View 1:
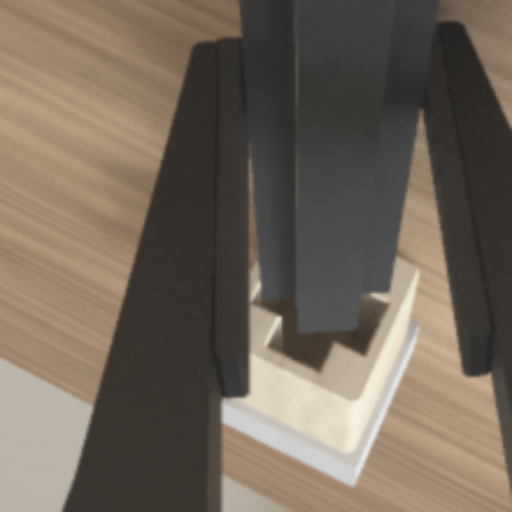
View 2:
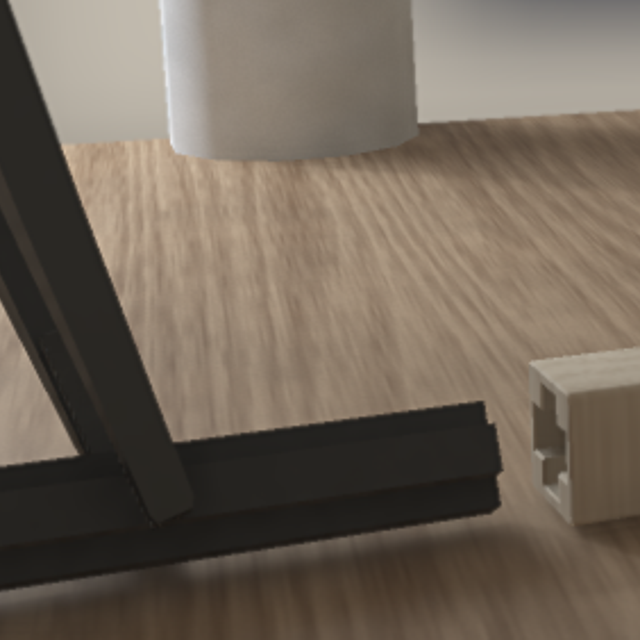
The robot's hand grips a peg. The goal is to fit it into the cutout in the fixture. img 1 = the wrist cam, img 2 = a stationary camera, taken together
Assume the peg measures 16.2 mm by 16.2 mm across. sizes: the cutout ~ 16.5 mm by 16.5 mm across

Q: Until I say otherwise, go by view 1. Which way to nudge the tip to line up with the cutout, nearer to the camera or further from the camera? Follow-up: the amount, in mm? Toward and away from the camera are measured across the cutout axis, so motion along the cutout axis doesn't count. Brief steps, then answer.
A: View 1: tip at (324, 268), cutout at (319, 301)
View 2: tip at (487, 457), cutout at (549, 442)
Let g be the gap along the axis, d the offset away from view 1's camera, and s the offset to the right in view 1
s ≈ 0.4 mm
In view 1 it looks 4.1 mm out along the axis: 0.33 g + 0.94 d = 4.1
In view 2 it looks 9.7 mm out along the axis: 0.96 g - 0.02 d + 0.28 s = 9.7
Solving: g = 10.0 mm, d = 0.8 mm
So: nearer, 0.8 mm
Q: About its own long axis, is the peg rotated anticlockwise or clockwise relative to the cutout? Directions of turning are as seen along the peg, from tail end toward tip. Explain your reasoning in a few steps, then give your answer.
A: Across its tip, its midline runs from (260, 272) to (387, 264)
Matched to the cutout, that would run from (267, 242) to (382, 294)
So it's rolled about 29° anticlockwise
So: anticlockwise
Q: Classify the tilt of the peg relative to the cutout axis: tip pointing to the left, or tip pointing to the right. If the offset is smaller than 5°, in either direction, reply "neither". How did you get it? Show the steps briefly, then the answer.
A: Tip at (324, 268)
50 mm back along its center line: (332, 78)
If it were straight, that would be at (332, 78)
The difference has a component of 0.0 px to the left
At about 10.53 px/mm, that's 0.0 / 10.53 = 0.0 mm
Its tail end leans asin(0.0 / 50) = 0° that way
So: neither
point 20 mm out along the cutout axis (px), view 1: (322, 245)
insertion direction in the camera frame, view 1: [-0.03, 0.56, 0.83]
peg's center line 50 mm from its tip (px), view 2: (151, 506)
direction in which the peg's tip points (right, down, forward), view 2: [0.92, -0.07, 0.38]
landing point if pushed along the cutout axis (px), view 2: (549, 448)
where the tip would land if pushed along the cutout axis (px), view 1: (323, 295)
